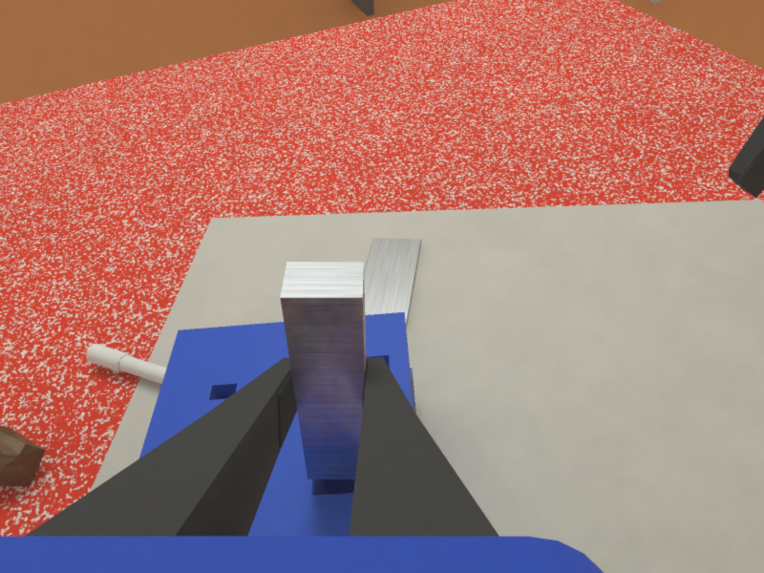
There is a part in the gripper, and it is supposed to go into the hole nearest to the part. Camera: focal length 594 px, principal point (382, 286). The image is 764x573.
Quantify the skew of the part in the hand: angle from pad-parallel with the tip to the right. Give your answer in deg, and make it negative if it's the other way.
0

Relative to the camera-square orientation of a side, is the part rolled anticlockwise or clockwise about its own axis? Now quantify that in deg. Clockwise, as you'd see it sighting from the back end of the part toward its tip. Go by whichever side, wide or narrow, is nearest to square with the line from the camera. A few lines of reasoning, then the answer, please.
Across its tip, its midline runs from (309, 461) to (367, 461)
Square to the camera, that would run from (309, 464) to (367, 458)
So it's rolled about 7° clockwise
=> 7° clockwise

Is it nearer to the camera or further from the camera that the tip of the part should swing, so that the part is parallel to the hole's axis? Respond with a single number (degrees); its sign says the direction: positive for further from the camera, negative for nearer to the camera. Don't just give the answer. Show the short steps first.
Tip at (338, 461)
50 mm back along its center line: (330, 363)
If it were straight, that would be at (313, 369)
The difference has a component of 1.7 px further from the camera
At about 2.71 px/mm, that's 1.7 / 2.71 = 0.6 mm
Its back end leans asin(0.6 / 50) = 1° that way, so its tip points nearer to the camera
=> 1

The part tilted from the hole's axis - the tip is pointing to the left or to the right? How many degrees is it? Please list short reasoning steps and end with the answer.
Tip at (338, 461)
50 mm back along its center line: (330, 363)
If it were straight, that would be at (313, 369)
The difference has a component of 18.0 px to the right
At about 3.56 px/mm, that's 18.0 / 3.56 = 5.1 mm
Its back end leans asin(5.1 / 50) = 6° that way, so its tip points to the left
=> 6° left

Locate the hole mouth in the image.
(343, 473)

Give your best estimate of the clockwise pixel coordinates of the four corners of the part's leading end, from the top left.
(311, 443), (368, 443), (367, 479), (307, 479)

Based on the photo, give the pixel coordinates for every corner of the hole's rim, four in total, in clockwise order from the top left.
(315, 456), (372, 452), (373, 490), (312, 494)

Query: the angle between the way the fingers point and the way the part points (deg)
56

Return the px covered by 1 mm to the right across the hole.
2.9

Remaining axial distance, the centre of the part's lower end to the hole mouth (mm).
7.0 mm

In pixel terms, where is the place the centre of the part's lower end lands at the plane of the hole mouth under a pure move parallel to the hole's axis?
(341, 471)

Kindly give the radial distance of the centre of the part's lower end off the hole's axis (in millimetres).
0.9
